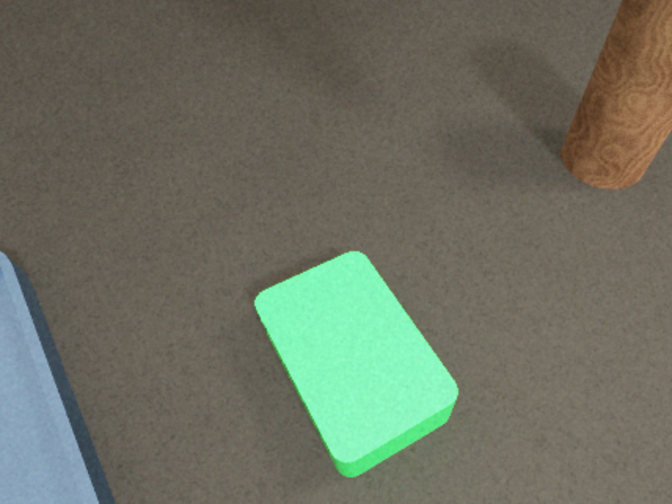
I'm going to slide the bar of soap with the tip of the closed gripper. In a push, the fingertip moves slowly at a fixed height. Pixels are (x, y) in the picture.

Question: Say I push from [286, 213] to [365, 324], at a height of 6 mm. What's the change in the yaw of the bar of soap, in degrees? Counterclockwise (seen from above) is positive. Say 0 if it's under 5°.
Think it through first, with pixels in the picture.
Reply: In the picture, it goes mostly down.
The center of mass is at [352, 356]. Projected to the push's height, it's at [353, 361].
The push's line passes right of the center of mass.
Pushing down, right of the center of mass, turns it clockwise.
Answer: -22
